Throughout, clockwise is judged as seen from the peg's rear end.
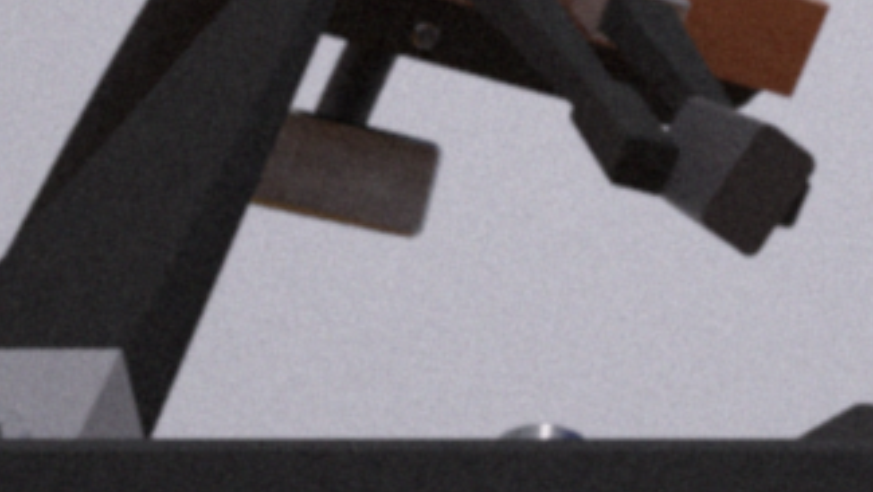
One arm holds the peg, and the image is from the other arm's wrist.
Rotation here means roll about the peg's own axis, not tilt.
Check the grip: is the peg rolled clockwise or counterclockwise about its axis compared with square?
Counterclockwise
